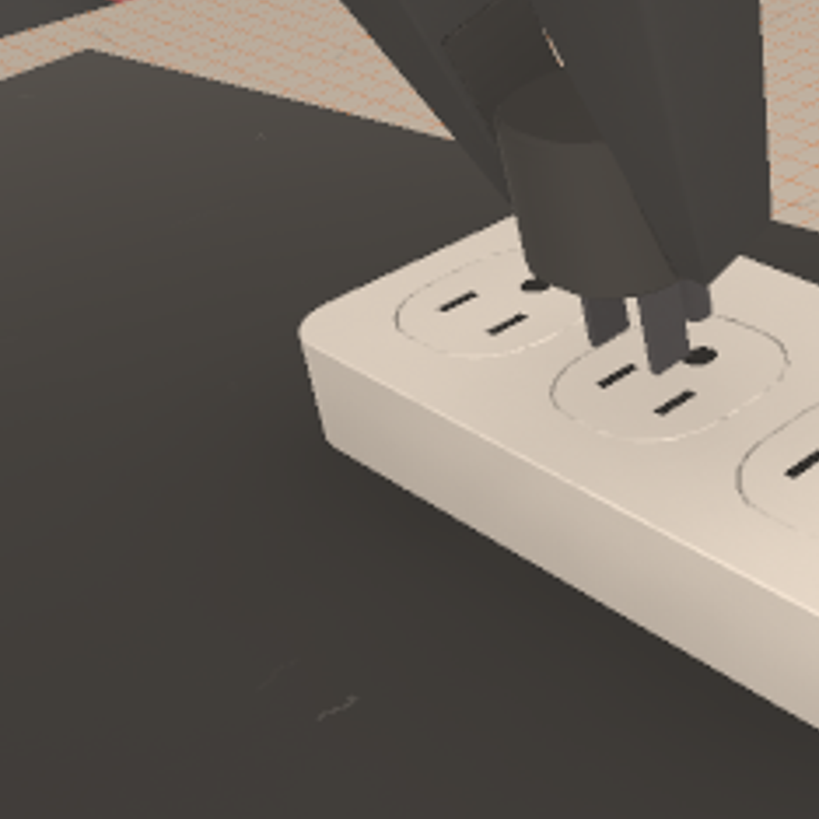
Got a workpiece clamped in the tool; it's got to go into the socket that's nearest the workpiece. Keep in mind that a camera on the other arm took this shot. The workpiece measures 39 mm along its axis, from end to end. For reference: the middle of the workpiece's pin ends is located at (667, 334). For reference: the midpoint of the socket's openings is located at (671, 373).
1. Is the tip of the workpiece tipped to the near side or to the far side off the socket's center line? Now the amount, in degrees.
far side, 1.6°
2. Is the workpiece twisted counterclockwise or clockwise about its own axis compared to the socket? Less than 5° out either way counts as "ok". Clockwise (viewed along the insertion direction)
ok
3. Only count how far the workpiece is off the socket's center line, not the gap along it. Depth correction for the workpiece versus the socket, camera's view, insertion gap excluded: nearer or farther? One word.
farther
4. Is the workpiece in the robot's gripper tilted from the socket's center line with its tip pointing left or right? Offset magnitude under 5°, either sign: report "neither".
neither
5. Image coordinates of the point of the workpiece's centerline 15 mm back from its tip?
(651, 244)
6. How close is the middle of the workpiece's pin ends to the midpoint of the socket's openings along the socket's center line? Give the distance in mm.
12 mm
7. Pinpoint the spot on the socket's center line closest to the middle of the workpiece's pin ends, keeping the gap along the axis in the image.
(661, 306)
